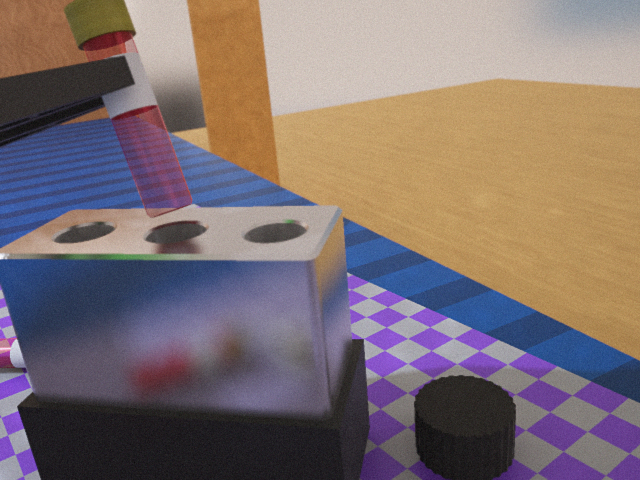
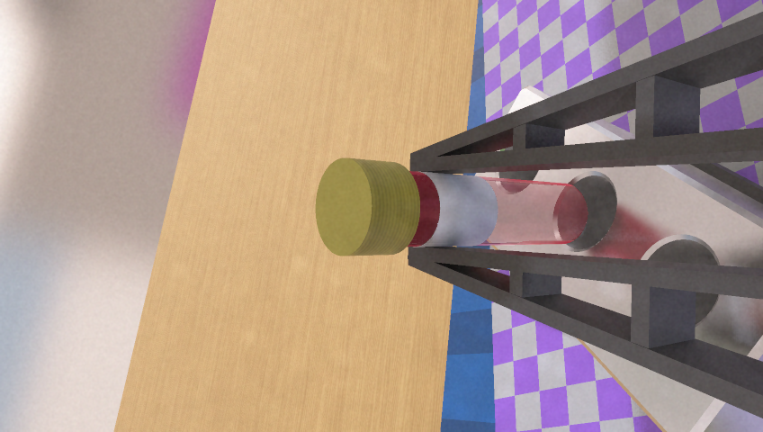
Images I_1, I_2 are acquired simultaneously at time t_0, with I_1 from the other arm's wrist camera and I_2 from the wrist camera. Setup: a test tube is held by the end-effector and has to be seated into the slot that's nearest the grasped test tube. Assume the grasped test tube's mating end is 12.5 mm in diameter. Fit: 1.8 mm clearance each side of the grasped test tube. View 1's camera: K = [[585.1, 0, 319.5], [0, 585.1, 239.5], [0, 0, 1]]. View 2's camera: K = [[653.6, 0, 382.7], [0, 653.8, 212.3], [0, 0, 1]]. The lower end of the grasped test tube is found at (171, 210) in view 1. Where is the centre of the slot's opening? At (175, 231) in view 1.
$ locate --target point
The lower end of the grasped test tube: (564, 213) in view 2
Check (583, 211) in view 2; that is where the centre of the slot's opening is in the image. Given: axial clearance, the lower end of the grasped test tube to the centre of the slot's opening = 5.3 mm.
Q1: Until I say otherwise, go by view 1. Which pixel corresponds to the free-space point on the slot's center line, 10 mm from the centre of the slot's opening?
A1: (169, 195)
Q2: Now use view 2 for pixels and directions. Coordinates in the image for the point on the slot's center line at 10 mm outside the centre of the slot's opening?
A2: (548, 198)
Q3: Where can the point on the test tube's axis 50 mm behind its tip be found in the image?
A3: (371, 207)
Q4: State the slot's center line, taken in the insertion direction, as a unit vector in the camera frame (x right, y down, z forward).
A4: [0.85, 0.26, 0.46]
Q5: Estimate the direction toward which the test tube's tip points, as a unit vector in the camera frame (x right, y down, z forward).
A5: [0.78, 0.02, 0.62]
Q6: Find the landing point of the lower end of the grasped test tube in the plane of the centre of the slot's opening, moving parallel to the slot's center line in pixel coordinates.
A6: (582, 220)
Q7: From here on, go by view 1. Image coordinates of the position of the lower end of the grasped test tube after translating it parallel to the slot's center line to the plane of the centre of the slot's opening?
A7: (174, 229)
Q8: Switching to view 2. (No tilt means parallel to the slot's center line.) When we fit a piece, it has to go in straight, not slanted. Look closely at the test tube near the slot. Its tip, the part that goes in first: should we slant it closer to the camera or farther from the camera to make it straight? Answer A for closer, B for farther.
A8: A
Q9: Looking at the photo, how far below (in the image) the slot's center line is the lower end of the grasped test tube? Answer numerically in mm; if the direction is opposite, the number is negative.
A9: 1.8
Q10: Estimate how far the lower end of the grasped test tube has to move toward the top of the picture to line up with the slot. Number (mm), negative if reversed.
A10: 1.8
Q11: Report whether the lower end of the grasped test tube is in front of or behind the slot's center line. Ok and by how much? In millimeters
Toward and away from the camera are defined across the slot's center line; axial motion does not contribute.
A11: In front, 0.7 mm
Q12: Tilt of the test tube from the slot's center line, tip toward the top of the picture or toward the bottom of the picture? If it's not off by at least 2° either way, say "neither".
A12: Up
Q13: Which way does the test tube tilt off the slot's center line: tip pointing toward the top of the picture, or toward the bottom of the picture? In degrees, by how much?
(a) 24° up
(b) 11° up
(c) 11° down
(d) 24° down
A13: b
